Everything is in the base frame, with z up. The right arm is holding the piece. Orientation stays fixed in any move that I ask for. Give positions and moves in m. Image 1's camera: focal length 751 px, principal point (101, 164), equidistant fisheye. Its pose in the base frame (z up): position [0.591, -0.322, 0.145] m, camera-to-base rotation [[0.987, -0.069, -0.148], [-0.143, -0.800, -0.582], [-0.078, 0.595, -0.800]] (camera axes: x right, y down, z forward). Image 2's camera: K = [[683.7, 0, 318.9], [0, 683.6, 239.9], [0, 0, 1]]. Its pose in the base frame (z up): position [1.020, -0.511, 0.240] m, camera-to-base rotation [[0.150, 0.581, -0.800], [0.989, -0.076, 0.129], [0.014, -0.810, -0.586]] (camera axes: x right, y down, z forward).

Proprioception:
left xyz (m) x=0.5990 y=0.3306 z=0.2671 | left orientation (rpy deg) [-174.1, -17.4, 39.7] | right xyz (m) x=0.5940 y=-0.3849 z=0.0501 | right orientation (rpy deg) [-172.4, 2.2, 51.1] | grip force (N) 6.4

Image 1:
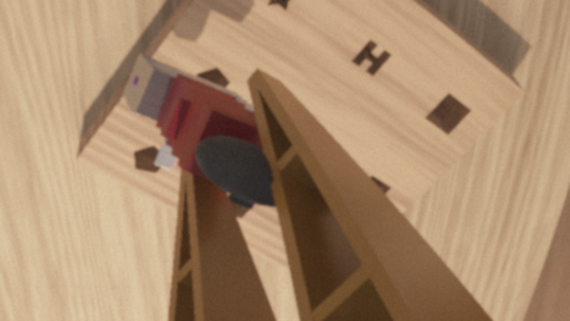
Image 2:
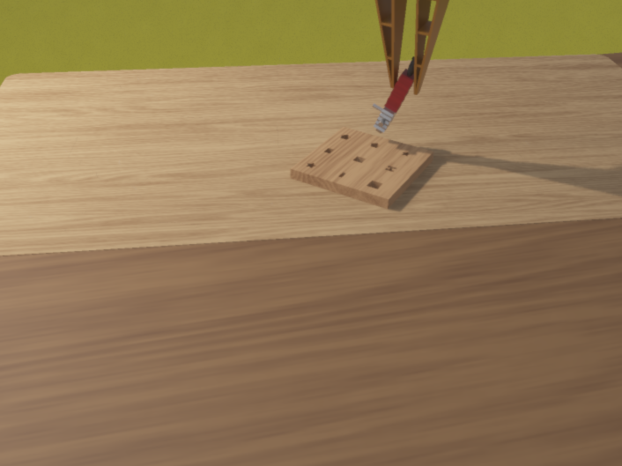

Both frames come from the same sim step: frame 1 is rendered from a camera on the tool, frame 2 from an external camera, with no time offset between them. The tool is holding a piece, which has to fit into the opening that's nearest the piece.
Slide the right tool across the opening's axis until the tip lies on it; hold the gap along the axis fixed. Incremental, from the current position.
x=0.0073 y=-0.0040 z=0.0000
